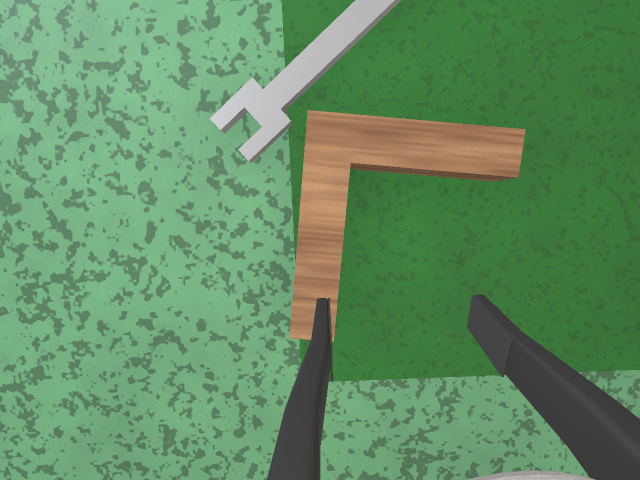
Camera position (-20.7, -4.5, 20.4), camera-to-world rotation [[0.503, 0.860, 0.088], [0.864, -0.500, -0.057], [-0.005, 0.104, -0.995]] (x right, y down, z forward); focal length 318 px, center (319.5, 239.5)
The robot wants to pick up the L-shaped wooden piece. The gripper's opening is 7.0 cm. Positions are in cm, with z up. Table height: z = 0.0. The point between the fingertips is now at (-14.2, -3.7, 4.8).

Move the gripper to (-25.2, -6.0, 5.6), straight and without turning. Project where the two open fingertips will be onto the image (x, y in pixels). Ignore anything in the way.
(164, 139) and (319, 135)

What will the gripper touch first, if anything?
Nothing

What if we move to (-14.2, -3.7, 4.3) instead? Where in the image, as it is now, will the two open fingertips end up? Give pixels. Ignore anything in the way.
(329, 311) and (464, 308)

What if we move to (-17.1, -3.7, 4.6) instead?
(300, 264) and (440, 261)

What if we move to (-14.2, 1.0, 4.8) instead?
(413, 267) and (555, 264)

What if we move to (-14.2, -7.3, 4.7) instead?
(270, 347) and (407, 344)

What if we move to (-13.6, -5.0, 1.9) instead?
(315, 316) and (432, 313)
